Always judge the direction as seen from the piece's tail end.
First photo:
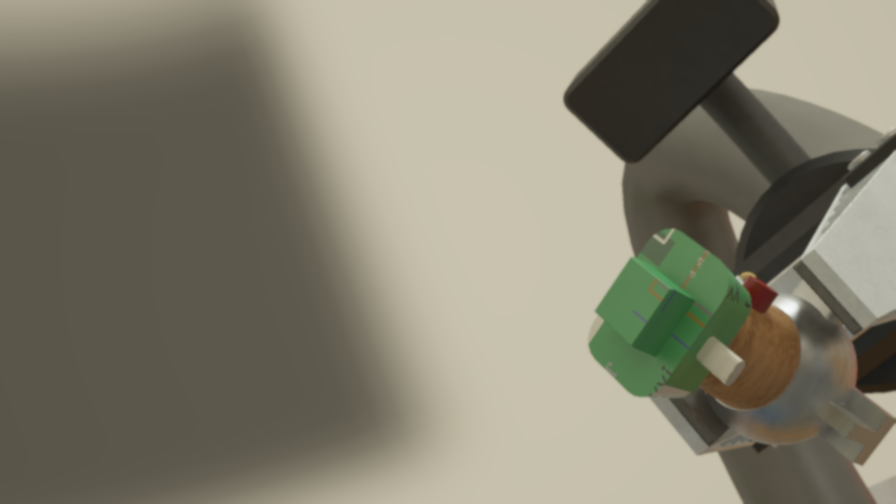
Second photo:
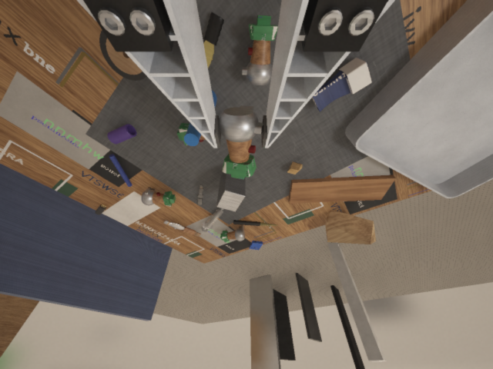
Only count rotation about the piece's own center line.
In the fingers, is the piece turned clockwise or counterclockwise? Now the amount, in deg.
clockwise, 18.1°
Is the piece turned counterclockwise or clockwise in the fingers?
clockwise
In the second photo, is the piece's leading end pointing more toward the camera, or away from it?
away
